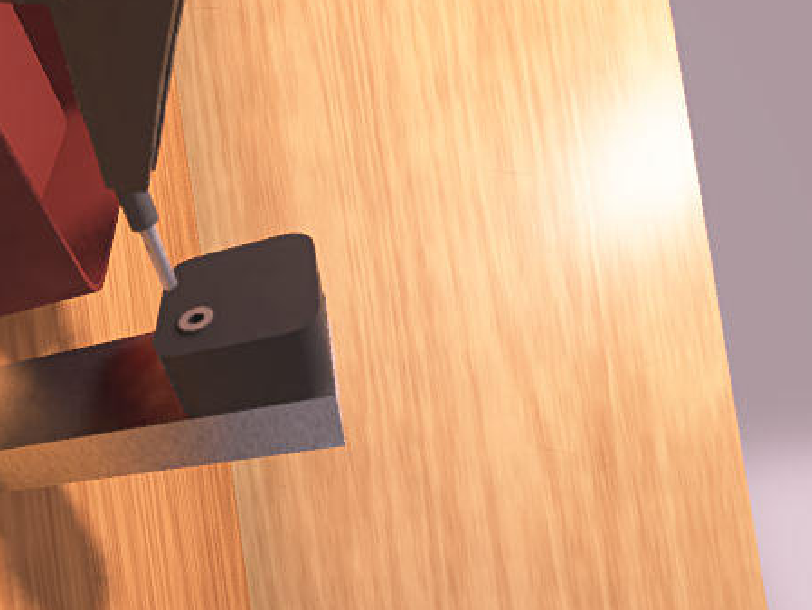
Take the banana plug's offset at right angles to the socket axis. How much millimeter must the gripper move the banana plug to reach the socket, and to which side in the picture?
3.0 mm to the right
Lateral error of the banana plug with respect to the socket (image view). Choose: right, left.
Left
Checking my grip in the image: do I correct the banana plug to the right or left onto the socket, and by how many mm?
Right, 3.0 mm
